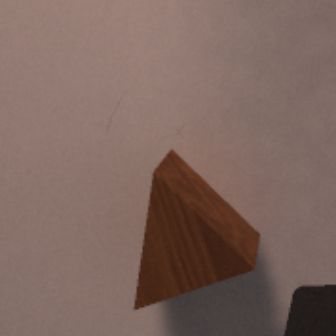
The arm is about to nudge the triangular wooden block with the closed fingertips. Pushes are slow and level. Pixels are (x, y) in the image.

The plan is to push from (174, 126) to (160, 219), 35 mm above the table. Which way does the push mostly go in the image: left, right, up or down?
down

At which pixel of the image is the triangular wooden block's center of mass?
(188, 233)

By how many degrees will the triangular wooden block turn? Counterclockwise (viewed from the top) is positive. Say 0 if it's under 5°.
34
